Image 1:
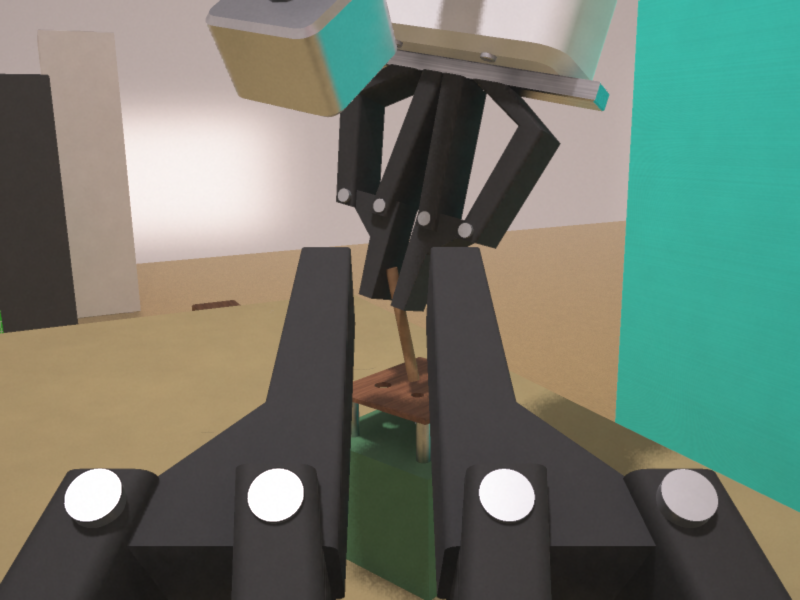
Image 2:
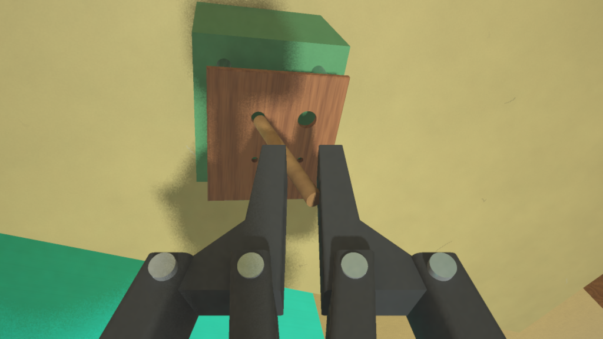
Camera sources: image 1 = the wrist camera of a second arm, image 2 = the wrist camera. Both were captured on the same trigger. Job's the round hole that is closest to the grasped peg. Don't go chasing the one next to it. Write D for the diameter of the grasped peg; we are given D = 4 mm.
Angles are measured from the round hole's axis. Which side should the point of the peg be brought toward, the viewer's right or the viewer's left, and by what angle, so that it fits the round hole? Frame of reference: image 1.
The viewer's left, 11°

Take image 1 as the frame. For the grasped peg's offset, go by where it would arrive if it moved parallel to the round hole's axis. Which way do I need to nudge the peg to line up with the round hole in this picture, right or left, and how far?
Right, 1 mm

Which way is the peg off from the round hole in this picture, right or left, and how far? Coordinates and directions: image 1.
Left, 1 mm

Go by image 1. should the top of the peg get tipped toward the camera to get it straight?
yes

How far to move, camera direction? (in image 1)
2 mm away from the camera.
